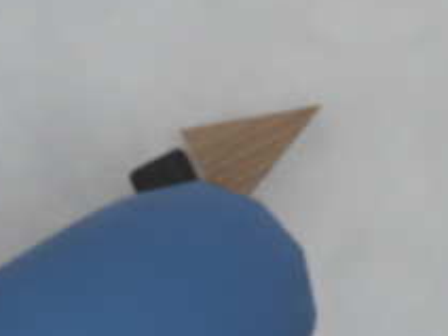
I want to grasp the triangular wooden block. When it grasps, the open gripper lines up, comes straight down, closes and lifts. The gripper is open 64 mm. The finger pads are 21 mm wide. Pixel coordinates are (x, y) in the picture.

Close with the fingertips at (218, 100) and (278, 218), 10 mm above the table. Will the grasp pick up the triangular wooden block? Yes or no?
Yes
